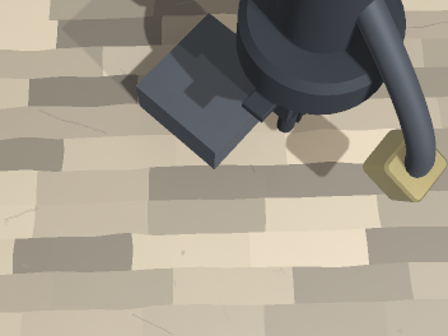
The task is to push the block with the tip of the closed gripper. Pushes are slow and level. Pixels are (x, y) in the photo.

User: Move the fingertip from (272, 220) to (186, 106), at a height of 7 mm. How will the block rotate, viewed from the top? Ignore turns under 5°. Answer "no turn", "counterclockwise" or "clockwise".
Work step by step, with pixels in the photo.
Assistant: In the photo, it goes mostly up.
The center of mass is at (211, 91). Projected to the push's height, it's at (211, 97).
The push's line passes left of the center of mass.
Pushing up, left of the center of mass, turns it clockwise.
Answer: clockwise
